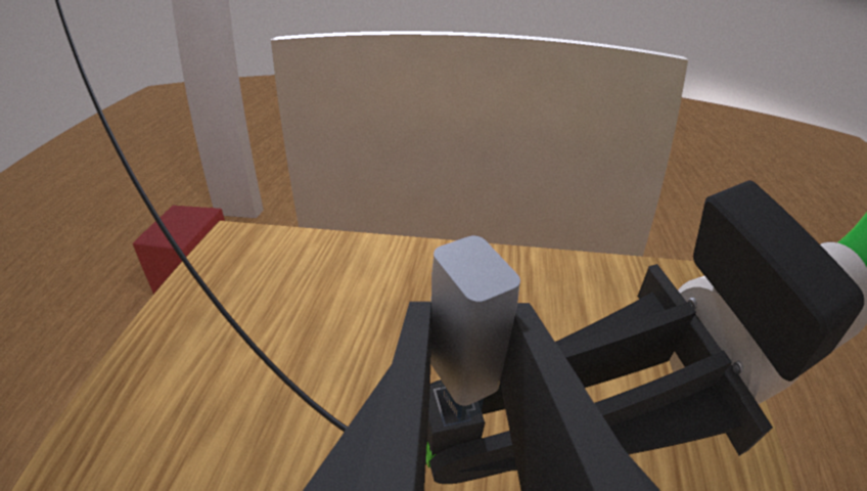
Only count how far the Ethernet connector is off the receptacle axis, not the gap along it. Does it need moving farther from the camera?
Yes.

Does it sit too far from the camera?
No.

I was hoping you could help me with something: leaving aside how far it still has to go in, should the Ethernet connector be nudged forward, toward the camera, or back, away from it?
back

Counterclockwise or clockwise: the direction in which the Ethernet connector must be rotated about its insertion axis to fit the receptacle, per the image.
clockwise

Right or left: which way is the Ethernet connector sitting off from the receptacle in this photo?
right
